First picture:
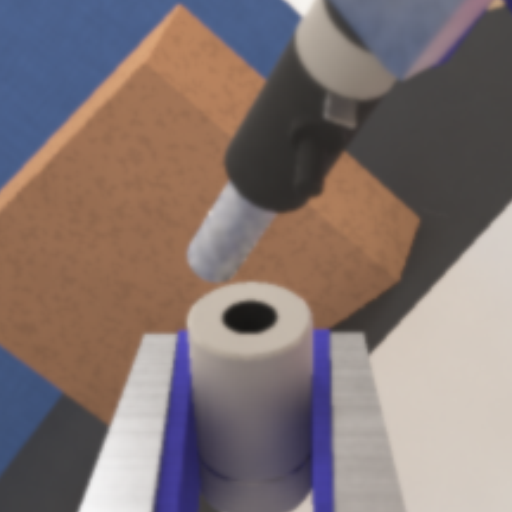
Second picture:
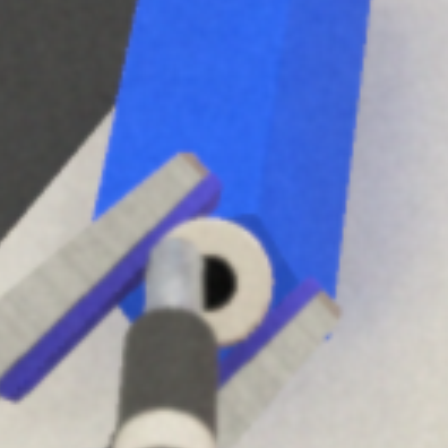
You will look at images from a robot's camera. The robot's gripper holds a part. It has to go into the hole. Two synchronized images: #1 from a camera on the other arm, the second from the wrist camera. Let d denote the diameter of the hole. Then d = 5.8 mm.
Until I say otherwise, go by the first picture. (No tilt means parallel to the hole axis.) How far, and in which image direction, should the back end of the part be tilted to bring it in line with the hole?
21° to the left

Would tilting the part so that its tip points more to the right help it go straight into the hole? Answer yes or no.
yes

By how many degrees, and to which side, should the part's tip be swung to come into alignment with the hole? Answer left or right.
21 degrees, right

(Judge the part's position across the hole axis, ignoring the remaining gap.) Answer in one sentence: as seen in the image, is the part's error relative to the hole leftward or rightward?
Its error is leftward.

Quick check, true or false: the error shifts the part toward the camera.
True

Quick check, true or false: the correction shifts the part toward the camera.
False

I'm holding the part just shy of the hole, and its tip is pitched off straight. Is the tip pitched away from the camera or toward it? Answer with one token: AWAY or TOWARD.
AWAY

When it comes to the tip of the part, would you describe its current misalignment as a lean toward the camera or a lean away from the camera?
Away
